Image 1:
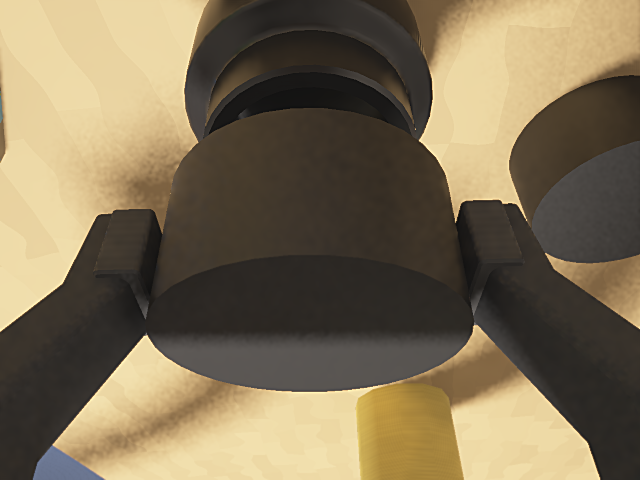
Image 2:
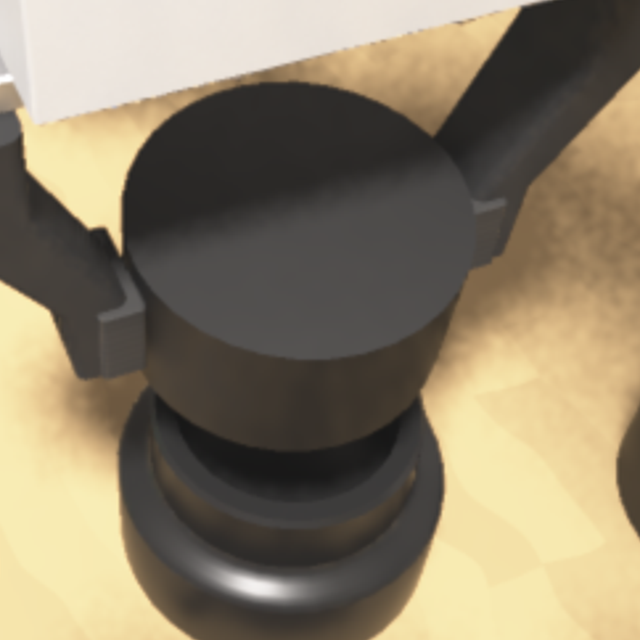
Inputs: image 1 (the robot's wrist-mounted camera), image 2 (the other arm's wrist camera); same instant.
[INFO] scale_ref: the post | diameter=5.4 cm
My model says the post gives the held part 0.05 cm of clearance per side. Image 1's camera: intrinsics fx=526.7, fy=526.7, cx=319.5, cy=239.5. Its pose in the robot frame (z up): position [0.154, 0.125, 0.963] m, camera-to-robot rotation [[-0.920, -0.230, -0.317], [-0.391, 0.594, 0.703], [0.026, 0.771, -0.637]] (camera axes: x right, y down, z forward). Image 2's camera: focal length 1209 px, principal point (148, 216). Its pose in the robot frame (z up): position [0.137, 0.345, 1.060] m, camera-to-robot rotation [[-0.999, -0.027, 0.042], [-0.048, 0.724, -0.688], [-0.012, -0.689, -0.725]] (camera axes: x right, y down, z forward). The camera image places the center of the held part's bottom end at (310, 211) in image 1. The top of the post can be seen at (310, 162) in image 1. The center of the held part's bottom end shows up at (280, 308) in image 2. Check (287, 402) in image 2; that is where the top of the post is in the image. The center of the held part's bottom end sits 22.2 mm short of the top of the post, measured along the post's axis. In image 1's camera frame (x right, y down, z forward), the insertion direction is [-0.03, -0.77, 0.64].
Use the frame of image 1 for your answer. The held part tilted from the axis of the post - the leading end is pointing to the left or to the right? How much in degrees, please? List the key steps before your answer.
Leading end at (310, 211)
20 mm back along its center line: (310, 293)
If it were straight, that would be at (312, 288)
The difference has a component of 1.8 px to the left
At about 5.16 px/mm, that's 1.8 / 5.16 = 0.3 mm
Its rear end leans asin(0.3 / 20) = 1° that way, so its leading end points to the right
Answer: 1° right

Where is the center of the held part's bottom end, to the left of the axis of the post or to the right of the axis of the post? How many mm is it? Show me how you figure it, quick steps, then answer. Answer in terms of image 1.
Leading end at (310, 211), post at (310, 162)
Gap along the axis ≈ 22.2 mm
Pushed straight on, it lands at (309, 144)
Its miss has a component of 0.8 px to the left
Scale that way ≈ 4.04 px/mm
Offset = 0.8 / 4.04 = 0.2 mm
Answer: 0.2 mm left

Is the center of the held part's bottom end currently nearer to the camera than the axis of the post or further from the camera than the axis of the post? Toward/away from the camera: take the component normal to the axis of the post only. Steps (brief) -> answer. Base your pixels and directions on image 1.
Image 1: leading end at (310, 211), post at (310, 162)
Image 2: leading end at (280, 308), post at (287, 402)
Let g be the gap along the axis, d the offset away from image 1's camera, and s the offset to the right in image 1
s ≈ -0.2 mm
In image 1 it looks 10.5 mm out along the axis: 0.67 g + 0.74 d = 10.5
In image 2 it looks 17.0 mm out along the axis: 0.58 g - 0.7 d + 0.42 s = 17.0
Solving: g = 22.3 mm, d = -6.0 mm
Answer: nearer

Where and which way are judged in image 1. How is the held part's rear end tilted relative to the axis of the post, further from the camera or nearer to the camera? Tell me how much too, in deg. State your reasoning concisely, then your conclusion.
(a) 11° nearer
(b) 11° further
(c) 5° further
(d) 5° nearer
Leading end at (310, 211)
20 mm back along its center line: (310, 293)
If it were straight, that would be at (312, 288)
The difference has a component of 5.4 px further from the camera
At about 2.91 px/mm, that's 5.4 / 2.91 = 1.9 mm
Its rear end leans asin(1.9 / 20) = 5° that way, so its leading end points nearer to the camera
Answer: c
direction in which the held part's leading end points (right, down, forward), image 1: [-0.01, -0.83, 0.56]
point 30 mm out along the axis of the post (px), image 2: (299, 304)
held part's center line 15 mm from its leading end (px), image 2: (288, 260)
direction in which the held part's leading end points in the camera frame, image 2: [0.00, 0.62, 0.79]
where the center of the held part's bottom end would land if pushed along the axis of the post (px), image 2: (273, 379)

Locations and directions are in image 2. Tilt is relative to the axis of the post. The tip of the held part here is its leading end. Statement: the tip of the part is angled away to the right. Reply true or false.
false

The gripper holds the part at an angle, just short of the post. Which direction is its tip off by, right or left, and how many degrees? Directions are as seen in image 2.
Left, 2 degrees

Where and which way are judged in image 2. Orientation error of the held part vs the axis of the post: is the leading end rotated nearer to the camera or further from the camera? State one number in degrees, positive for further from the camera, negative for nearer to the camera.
5

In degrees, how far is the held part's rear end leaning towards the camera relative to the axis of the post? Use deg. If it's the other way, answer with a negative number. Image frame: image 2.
5
